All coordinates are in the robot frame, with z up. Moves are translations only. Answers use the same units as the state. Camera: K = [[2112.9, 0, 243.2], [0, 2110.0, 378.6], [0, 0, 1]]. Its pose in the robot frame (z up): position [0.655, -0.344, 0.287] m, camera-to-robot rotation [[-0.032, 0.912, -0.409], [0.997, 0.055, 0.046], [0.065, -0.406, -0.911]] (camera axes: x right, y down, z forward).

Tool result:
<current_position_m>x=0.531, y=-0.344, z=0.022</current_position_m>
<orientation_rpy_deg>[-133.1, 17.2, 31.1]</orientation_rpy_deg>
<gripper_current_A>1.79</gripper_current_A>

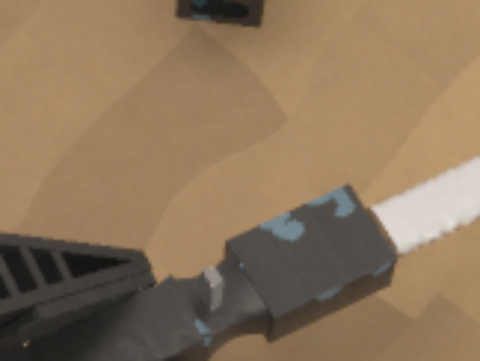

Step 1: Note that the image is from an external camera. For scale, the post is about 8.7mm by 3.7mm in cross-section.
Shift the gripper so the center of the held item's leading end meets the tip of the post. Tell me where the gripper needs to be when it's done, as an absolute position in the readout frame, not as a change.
x=0.530, y=-0.342, z=0.020
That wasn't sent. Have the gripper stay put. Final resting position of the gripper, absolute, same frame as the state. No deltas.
x=0.531, y=-0.344, z=0.022
